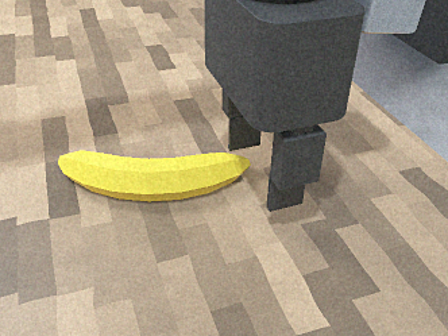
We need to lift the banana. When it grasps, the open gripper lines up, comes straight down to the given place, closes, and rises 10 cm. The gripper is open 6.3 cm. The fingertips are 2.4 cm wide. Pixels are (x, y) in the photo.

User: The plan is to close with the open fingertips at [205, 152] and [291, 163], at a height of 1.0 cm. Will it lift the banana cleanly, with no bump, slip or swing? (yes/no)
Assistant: no
